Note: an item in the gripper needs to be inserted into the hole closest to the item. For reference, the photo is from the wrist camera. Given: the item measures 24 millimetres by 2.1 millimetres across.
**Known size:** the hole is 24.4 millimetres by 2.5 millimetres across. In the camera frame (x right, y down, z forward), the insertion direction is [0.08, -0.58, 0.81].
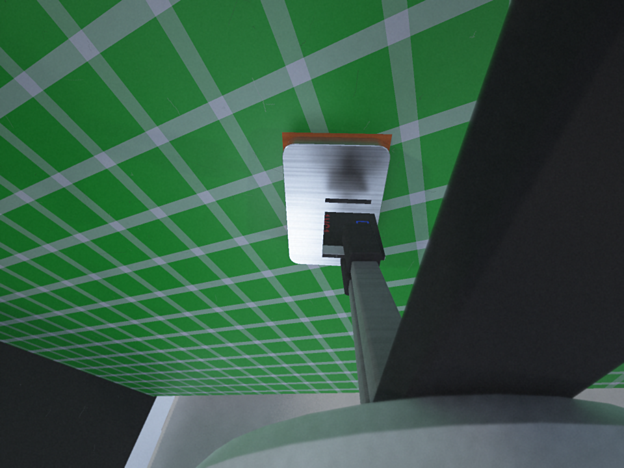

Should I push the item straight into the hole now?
Yes. It's lined up and straight, so push it straight in.

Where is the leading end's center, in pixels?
(349, 214)

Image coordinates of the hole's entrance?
(348, 201)

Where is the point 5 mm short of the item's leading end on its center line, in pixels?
(349, 219)

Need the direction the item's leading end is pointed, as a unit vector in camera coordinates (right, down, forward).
[0.08, -0.58, 0.81]

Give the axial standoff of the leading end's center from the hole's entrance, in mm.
13.5 mm

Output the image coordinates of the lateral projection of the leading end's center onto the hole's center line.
(349, 214)

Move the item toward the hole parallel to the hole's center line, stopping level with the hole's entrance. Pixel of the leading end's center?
(348, 201)
